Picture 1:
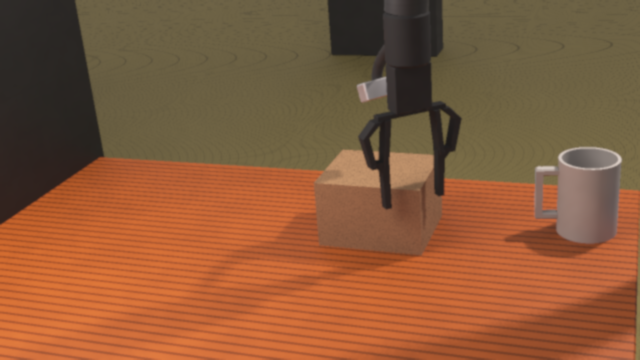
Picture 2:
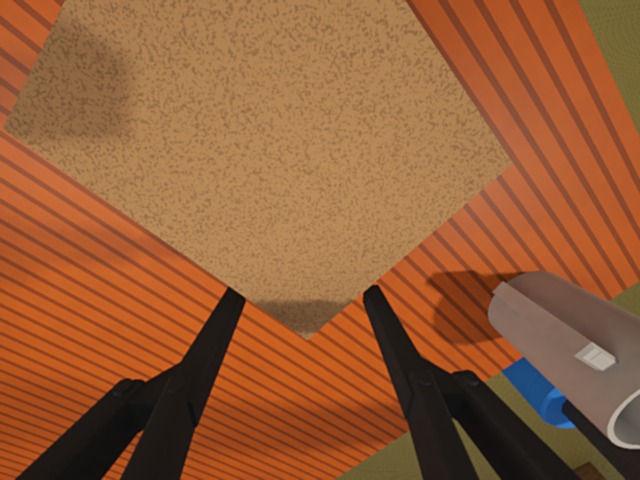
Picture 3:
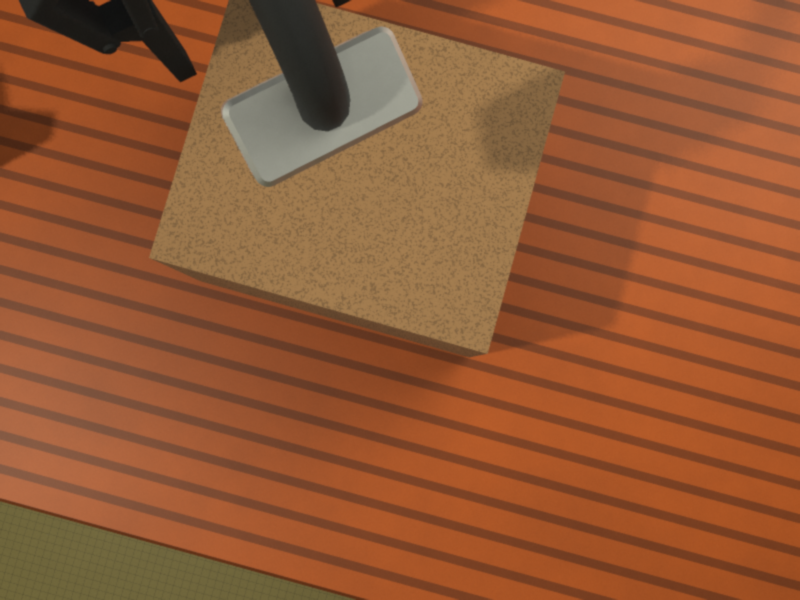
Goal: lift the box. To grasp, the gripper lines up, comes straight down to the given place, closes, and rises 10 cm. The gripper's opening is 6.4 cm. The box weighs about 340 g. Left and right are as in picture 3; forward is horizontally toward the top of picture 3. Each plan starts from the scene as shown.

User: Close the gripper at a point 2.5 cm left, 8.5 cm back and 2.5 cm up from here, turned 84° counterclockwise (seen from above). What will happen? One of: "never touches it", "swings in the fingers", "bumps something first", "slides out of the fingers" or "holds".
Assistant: never touches it

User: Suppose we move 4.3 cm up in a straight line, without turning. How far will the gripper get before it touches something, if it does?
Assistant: All the way
